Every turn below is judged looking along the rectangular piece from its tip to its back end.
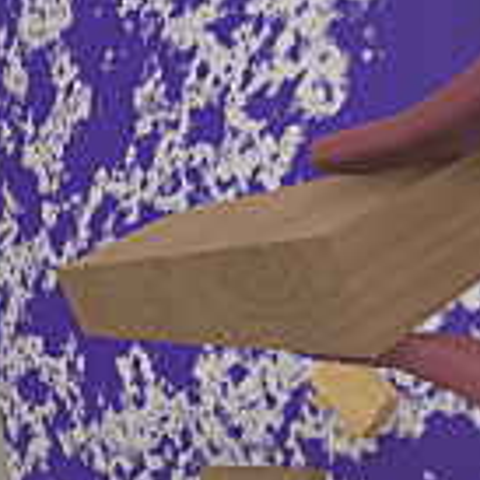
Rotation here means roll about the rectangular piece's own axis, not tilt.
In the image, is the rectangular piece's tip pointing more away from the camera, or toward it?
Away
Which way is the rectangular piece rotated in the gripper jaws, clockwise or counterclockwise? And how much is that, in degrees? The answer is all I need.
26.2 degrees clockwise
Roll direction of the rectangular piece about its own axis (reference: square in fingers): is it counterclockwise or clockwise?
Clockwise
